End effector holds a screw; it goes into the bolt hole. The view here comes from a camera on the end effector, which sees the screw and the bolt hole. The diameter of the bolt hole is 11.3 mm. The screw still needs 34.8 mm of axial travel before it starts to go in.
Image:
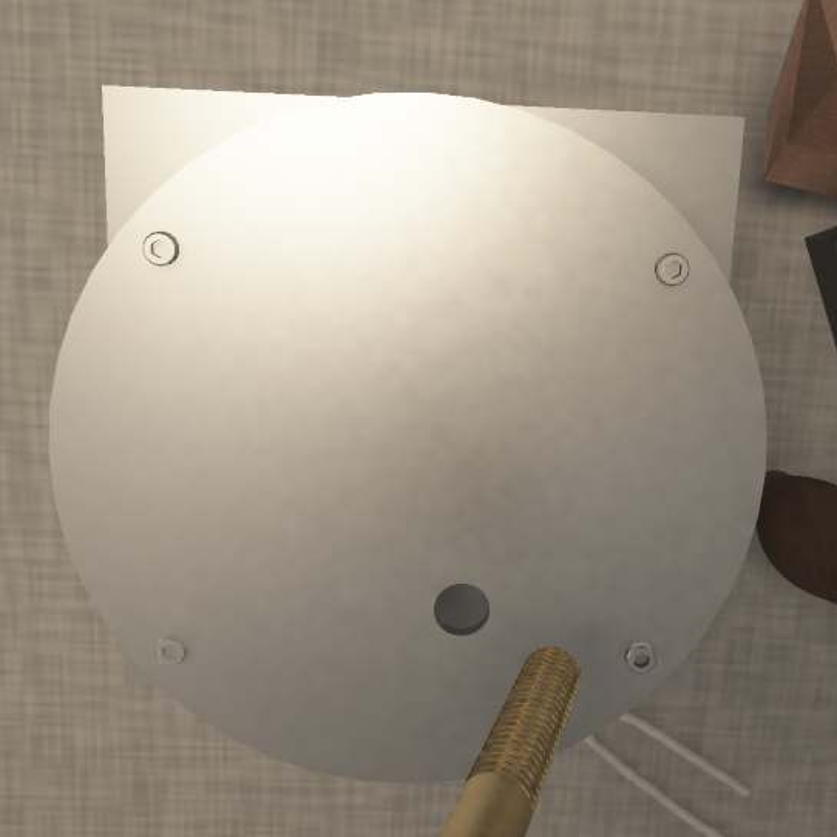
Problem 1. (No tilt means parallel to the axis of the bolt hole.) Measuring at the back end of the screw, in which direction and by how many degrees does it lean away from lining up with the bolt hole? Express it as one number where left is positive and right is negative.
+18°

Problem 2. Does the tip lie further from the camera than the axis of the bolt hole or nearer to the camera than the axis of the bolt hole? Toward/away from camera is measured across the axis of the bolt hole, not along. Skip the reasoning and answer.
nearer

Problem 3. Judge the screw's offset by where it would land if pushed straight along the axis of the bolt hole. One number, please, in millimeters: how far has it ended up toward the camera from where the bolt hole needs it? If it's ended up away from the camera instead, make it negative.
+3.1 mm
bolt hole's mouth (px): (461, 609)
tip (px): (553, 673)
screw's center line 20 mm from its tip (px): (524, 740)
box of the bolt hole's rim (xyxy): [433, 583, 489, 635]
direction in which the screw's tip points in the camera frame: [0.27, -0.19, 0.94]
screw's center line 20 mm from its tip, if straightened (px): (568, 742)
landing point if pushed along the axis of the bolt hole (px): (533, 585)
